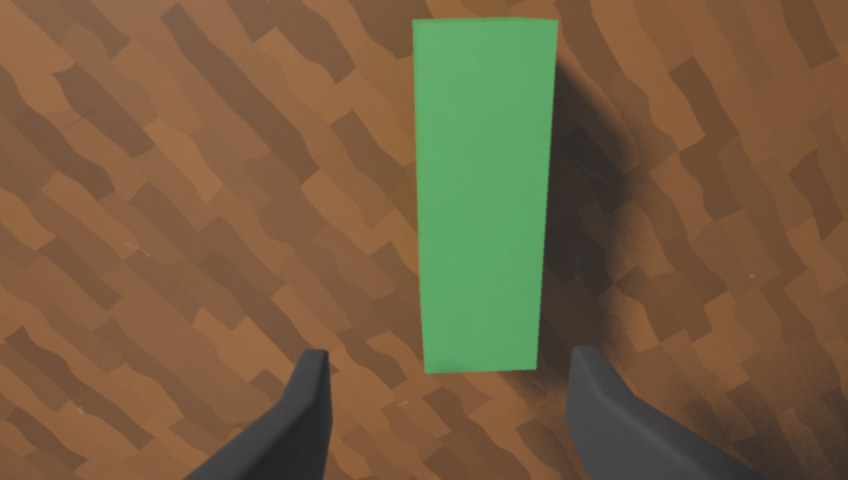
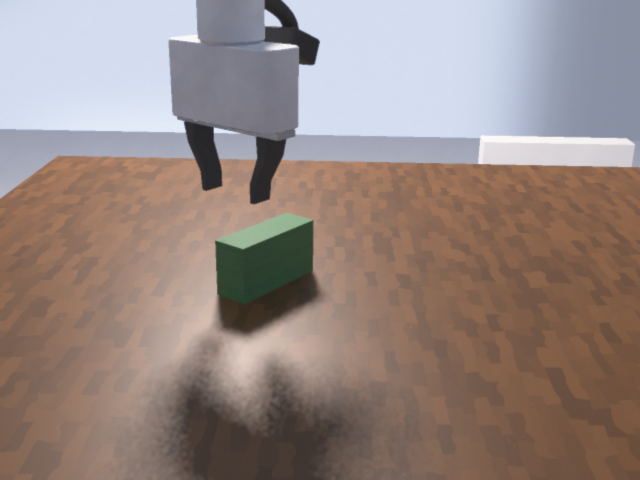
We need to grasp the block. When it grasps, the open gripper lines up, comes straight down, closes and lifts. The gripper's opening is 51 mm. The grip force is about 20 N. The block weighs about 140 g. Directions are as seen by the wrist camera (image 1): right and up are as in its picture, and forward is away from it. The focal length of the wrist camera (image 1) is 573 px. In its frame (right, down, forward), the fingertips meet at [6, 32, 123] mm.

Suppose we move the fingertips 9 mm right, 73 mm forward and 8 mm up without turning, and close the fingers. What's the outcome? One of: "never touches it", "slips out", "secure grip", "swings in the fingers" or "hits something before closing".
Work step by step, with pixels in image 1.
Open fingertips: [391, 311] and [540, 309]
Their height above the table: 17 mm
Way in: clear.
The fingers overlap it by 33 mm from their tips.
Width at the pads: 31 mm
Once gripped, the pads press on it head-on.
Weight: about 140 g
Center of mass: [472, 188], 44 mm horizontally from the middle of where it's gripped
The pads can hold that.
Answer: secure grip

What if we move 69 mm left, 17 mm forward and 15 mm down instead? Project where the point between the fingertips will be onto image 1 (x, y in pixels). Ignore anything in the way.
[163, 430]

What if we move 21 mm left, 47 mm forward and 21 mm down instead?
[373, 417]

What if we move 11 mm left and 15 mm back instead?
[394, 407]

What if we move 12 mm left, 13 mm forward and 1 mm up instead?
[395, 370]
